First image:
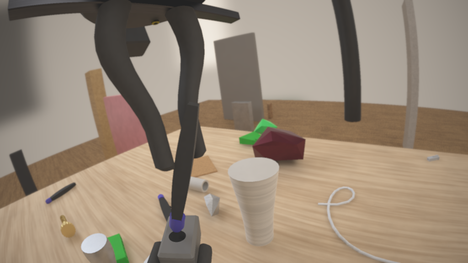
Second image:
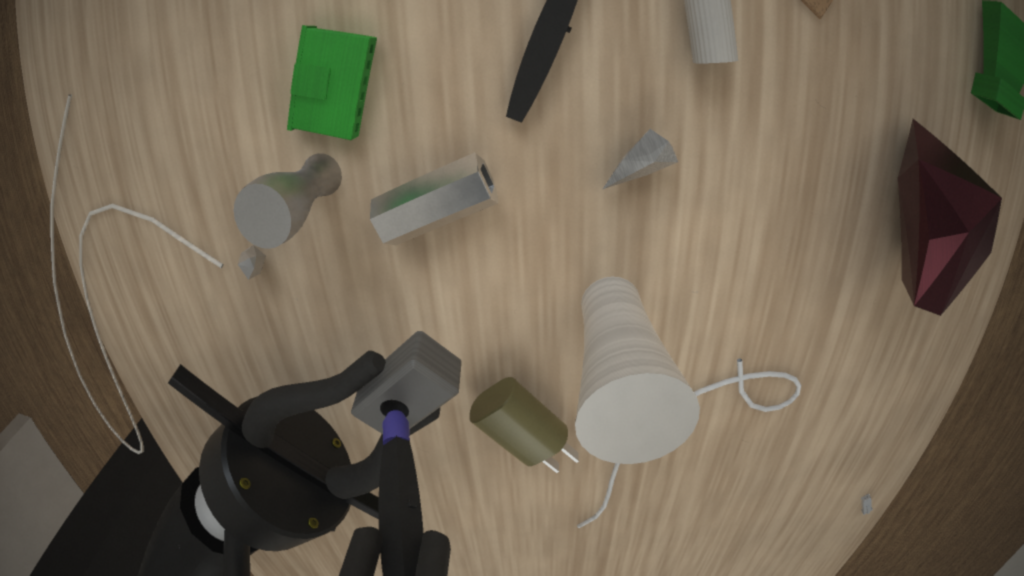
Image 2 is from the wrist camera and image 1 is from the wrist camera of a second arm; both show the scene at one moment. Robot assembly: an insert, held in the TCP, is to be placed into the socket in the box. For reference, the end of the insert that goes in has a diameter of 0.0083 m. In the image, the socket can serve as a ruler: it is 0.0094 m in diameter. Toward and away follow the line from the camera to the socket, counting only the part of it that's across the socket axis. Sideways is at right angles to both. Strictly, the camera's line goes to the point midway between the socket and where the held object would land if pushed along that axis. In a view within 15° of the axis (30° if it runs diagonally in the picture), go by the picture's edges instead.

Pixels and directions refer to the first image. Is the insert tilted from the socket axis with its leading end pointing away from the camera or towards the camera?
away
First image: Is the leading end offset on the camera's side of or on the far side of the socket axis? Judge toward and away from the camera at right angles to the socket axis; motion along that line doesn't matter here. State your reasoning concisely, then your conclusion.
The first image: leading end at (176, 229), socket at (177, 236)
The second image: leading end at (395, 414), socket at (394, 410)
Let g be the gap along the axis, d the offset away from the first image's camera, and s the offset to the right in the first image
s ≈ 0.3 mm
In the first image it looks 3.9 mm out along the axis: 0.74 g + 0.68 d = 3.9
In the second image it looks 1.4 mm out along the axis: 0.75 g - 0.65 d + 0.13 s = 1.4
Solving: g = 3.5 mm, d = 1.9 mm
=> far side
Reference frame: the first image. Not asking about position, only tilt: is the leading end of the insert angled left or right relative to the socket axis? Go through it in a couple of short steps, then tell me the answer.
Leading end at (176, 229)
50 mm back along its center line: (186, 146)
If it were straight, that would be at (160, 142)
The difference has a component of 24.6 px right
At about 2.25 px/mm, that's 24.6 / 2.25 = 10.9 mm
Its rear end leans asin(10.9 / 50) = 13° that way, so its leading end points left
=> left
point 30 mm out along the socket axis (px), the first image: (167, 190)
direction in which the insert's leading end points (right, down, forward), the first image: [-0.22, 0.93, 0.30]
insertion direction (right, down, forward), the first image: [0.02, 0.96, 0.29]
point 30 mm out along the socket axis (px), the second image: (378, 486)
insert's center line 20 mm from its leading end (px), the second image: (397, 472)
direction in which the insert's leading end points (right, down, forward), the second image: [-0.16, -0.68, 0.71]
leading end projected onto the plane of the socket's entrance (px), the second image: (397, 406)
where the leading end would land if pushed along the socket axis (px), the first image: (177, 233)
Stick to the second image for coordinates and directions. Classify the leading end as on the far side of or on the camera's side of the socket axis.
camera's side
